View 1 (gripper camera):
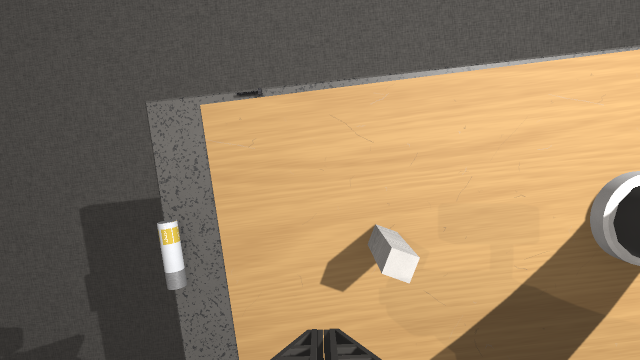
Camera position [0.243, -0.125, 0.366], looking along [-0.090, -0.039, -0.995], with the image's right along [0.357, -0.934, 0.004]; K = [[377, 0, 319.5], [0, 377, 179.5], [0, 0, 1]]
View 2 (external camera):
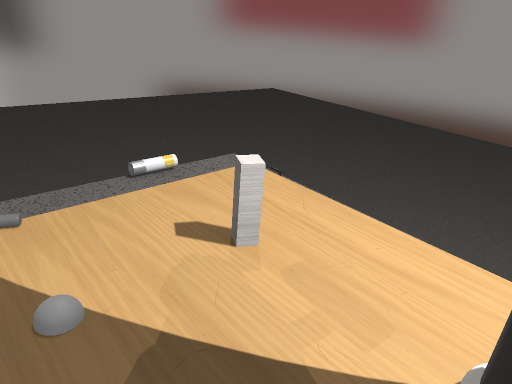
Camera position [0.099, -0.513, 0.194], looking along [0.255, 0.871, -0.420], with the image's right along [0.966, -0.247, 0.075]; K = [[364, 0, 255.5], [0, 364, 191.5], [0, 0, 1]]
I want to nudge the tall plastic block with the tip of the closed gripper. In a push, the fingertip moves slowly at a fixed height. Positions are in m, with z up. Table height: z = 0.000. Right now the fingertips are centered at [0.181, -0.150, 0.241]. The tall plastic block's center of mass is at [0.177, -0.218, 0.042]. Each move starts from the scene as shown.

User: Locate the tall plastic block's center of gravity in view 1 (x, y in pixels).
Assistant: [390, 250]

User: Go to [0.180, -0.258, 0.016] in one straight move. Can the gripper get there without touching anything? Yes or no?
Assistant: No

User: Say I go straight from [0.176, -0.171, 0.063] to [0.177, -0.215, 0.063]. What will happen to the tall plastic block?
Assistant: It starts to tip over.

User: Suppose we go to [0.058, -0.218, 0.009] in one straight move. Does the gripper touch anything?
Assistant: No
